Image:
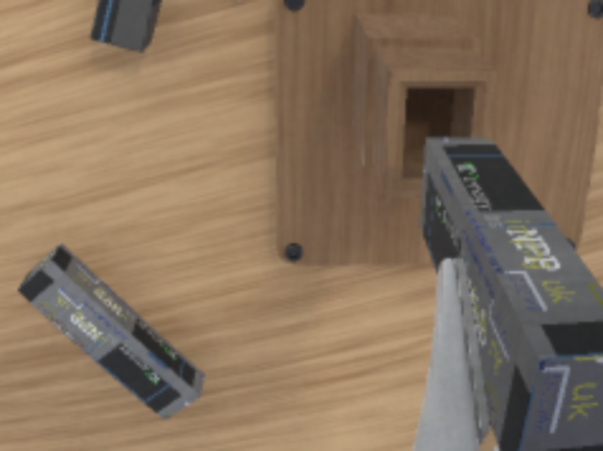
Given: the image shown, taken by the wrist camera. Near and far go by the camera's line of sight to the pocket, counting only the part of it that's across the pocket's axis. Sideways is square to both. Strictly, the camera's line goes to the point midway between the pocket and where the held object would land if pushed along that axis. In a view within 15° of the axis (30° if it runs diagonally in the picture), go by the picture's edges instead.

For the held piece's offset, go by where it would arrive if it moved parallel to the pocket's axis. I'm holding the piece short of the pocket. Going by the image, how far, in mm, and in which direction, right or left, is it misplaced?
1.9 mm, left

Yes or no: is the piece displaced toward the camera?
No
